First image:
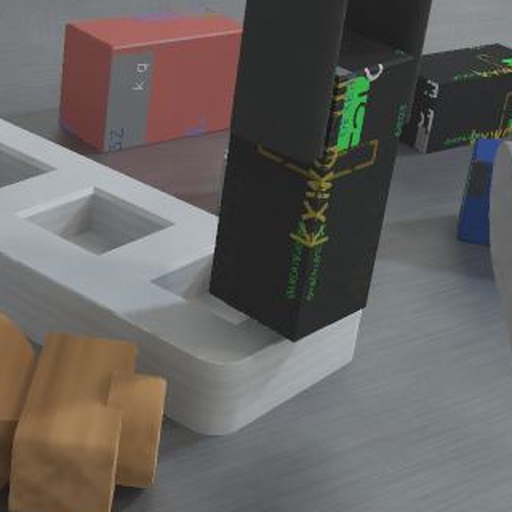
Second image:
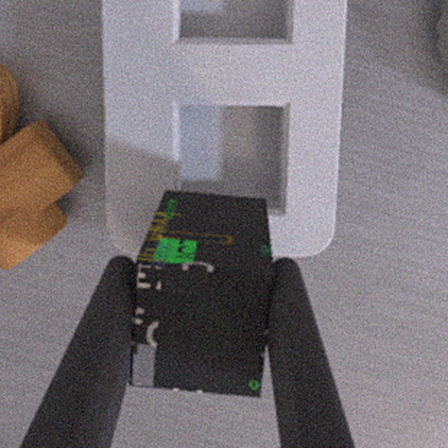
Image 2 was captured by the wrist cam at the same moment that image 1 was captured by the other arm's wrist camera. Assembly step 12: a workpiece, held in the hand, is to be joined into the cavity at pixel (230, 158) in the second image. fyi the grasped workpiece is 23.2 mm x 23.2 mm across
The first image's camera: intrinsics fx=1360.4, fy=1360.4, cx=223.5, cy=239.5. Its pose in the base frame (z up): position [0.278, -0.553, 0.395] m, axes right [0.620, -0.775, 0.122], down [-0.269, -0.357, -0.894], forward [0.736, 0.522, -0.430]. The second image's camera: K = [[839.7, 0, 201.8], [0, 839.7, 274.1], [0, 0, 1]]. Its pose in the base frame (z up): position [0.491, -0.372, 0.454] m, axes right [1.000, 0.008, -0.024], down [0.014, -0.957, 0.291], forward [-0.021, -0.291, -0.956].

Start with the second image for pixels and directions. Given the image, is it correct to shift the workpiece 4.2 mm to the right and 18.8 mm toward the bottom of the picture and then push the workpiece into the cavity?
No. That move goes the wrong way. Twist the workpiece 4.1° anticlockwise, as seen from its rear end. Move the workpiece 4.2 mm to the right and 18.8 mm toward the top of the picture. Then push it straight in.
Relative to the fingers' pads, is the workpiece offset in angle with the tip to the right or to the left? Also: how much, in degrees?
1.4° right
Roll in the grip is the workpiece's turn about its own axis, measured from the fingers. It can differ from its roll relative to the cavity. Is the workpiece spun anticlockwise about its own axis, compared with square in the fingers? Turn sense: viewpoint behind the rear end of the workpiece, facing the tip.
no
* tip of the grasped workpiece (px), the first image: (287, 302)
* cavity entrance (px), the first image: (225, 281)
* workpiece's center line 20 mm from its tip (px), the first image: (301, 216)
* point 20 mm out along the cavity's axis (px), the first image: (237, 197)
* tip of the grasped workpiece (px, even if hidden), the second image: (211, 242)
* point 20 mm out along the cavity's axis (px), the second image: (231, 174)
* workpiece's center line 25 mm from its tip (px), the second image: (207, 275)
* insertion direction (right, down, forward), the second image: [0.02, -0.29, 0.96]
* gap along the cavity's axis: 4.3 mm
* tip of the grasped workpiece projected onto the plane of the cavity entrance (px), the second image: (211, 237)
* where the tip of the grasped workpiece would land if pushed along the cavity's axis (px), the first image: (284, 321)
